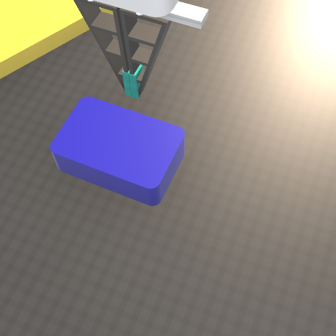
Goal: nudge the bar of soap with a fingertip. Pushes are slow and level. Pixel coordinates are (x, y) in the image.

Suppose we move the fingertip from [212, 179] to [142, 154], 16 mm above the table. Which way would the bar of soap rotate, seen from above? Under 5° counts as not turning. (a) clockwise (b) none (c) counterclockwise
b

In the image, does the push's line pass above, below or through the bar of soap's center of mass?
Through it

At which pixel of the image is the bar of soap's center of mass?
[119, 149]

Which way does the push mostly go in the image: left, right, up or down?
left
